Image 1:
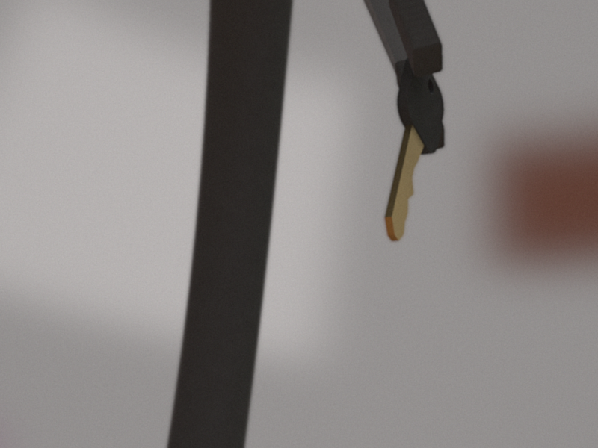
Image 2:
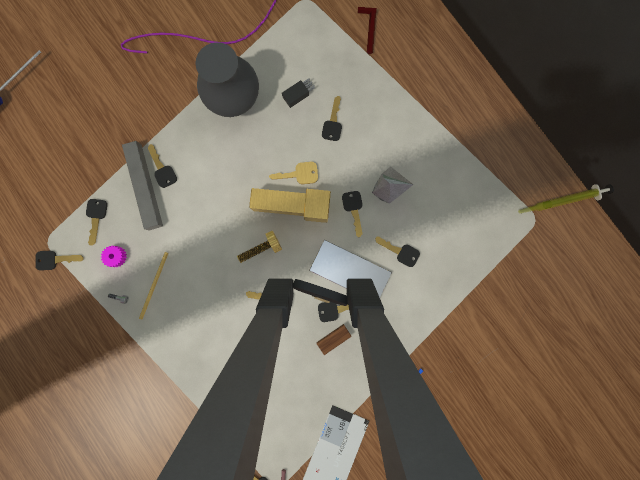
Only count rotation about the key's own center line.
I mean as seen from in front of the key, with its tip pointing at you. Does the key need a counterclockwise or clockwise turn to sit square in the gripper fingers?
clockwise
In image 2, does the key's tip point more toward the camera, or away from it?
away
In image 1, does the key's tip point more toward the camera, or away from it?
toward
